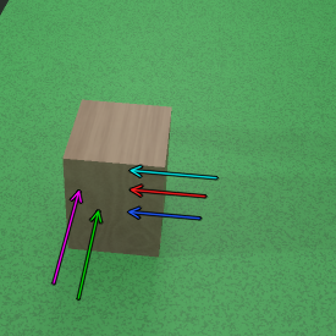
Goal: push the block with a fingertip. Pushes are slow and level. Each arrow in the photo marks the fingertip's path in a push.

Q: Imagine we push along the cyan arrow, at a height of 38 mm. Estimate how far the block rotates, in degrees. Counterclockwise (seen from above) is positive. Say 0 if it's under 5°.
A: -24
